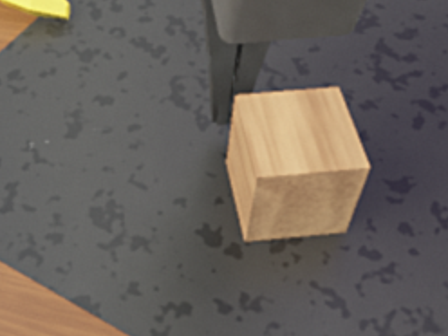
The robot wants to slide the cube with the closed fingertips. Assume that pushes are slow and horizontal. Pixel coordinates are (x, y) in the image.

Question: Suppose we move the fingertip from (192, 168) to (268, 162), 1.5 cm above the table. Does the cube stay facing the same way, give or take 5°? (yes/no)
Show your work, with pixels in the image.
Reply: In the image, it goes mostly right.
The center of mass is at (291, 164). Projected to the push's height, it's at (288, 175).
The push's line passes above the center of mass.
Pushing right, above the center of mass, turns it clockwise.
Answer: no
